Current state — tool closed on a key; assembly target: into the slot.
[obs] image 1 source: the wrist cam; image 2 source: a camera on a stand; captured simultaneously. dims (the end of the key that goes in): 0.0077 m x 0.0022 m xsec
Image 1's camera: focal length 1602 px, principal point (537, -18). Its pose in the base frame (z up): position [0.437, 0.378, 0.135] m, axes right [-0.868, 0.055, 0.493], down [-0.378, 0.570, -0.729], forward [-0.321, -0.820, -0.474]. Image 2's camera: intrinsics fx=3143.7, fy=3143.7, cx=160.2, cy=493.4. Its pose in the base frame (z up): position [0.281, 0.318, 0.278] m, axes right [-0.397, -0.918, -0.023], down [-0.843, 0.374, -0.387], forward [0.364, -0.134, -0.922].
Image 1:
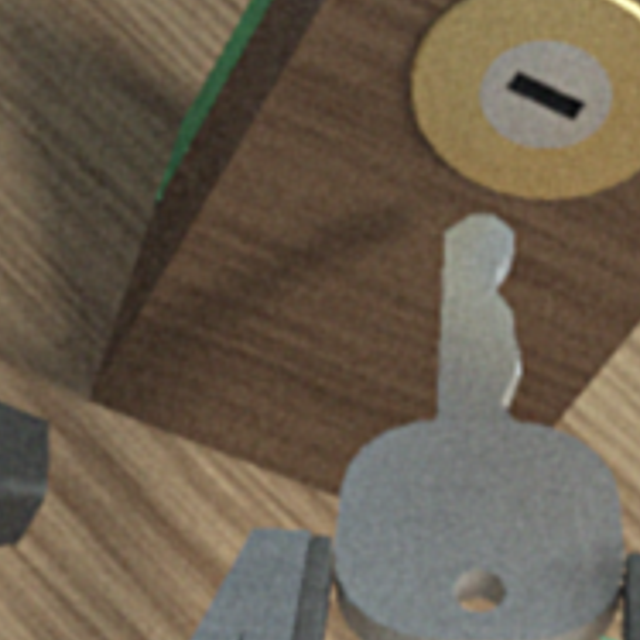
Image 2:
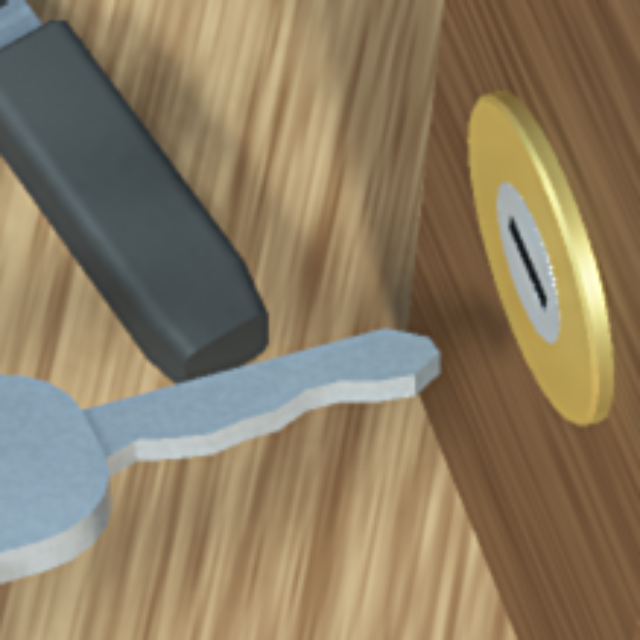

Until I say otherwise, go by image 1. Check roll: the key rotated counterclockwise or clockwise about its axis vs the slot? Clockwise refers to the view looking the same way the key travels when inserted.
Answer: Counterclockwise

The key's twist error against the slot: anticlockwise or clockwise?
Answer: The twist error is anticlockwise.

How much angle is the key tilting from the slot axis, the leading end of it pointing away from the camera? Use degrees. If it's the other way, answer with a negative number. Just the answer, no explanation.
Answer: 5

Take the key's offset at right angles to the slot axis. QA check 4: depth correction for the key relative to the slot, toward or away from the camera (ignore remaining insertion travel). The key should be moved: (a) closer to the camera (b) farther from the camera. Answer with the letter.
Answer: a

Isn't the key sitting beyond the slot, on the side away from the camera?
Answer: Yes
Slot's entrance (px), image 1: (545, 95)
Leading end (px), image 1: (483, 224)
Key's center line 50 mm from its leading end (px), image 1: (478, 620)
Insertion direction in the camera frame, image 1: [0.02, -0.53, 0.84]
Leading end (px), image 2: (434, 355)
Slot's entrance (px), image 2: (528, 262)
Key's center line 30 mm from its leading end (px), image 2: (99, 446)
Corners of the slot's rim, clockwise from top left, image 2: (511, 212), (547, 298), (544, 313), (508, 228)
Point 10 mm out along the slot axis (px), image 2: (413, 298)
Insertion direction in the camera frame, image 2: [0.95, -0.30, 0.10]
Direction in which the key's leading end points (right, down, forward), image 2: [0.95, -0.26, 0.19]
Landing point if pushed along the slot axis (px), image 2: (515, 329)
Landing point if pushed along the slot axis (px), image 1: (486, 178)
